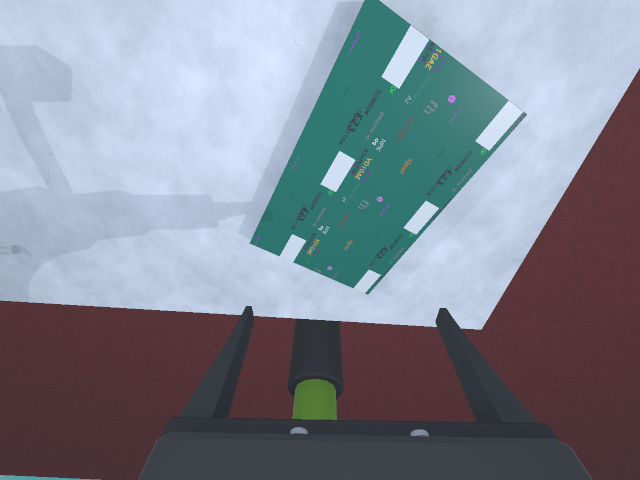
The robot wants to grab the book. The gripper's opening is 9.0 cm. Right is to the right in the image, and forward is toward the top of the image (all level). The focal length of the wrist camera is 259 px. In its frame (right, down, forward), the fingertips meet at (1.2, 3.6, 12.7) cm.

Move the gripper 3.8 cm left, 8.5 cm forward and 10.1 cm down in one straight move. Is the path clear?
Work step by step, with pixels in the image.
Path of the gripper's tip: (344, 313) to (282, 100)
Height above the table: 15.2 cm to 5.1 cm
Nothing is in the way.
Answer: Yes
